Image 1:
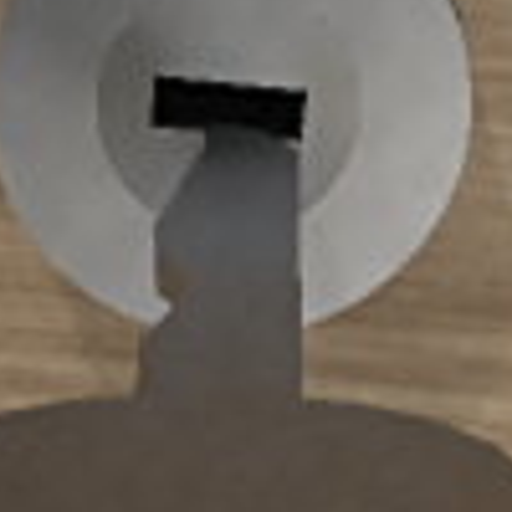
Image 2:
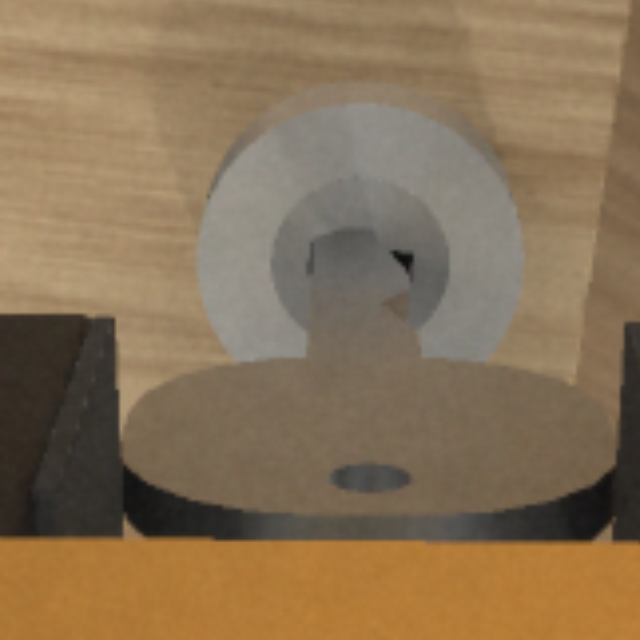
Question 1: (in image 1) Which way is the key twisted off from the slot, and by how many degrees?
Counterclockwise, 5.5°
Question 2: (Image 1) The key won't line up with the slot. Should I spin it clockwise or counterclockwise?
Spin it 5.5° clockwise.
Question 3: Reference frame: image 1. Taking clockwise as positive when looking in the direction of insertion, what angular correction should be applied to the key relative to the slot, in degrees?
5.5°
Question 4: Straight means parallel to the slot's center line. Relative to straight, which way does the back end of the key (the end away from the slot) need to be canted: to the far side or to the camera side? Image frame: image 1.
Camera side
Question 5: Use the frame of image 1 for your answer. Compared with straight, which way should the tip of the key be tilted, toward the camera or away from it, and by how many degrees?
Away from the camera, 2.8°
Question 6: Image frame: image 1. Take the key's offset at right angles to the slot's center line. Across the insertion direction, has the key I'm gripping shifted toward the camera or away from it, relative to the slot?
It has shifted away from the camera.
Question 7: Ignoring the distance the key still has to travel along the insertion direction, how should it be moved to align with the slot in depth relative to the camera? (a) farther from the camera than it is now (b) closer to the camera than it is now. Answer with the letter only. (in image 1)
b
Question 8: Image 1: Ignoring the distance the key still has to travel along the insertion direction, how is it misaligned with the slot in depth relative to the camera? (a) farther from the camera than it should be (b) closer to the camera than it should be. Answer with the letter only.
a
